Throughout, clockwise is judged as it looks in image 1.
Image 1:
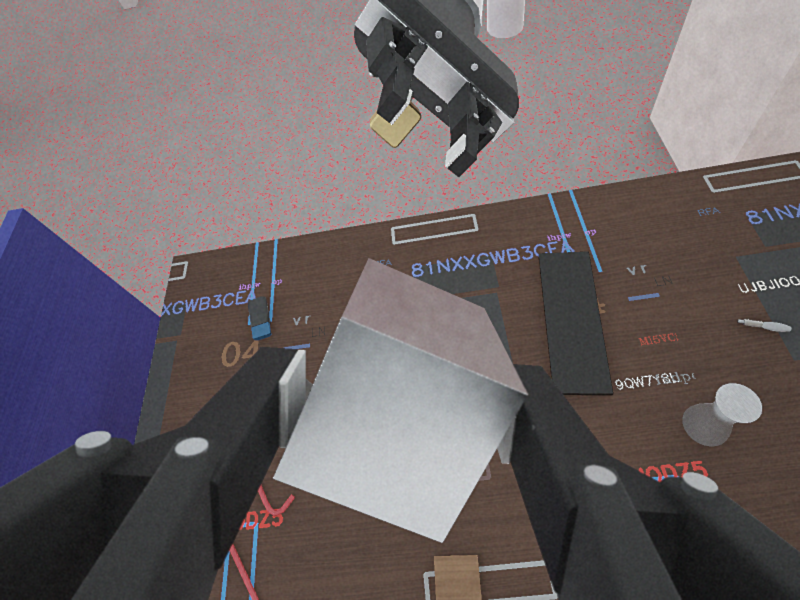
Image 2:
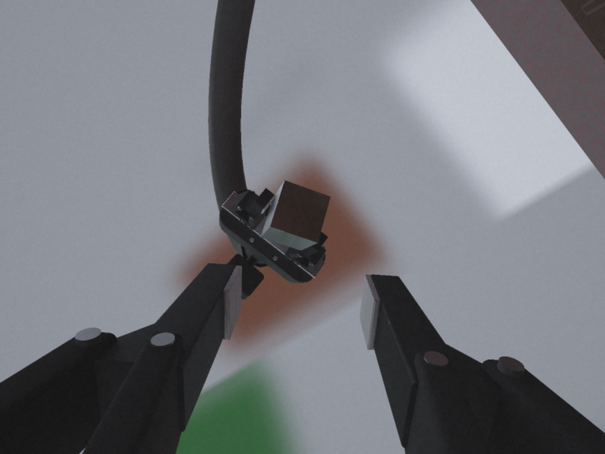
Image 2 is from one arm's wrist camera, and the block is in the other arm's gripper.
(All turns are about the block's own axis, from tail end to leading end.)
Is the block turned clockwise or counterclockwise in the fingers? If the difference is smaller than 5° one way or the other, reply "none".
Clockwise

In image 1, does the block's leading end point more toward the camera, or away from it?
Away
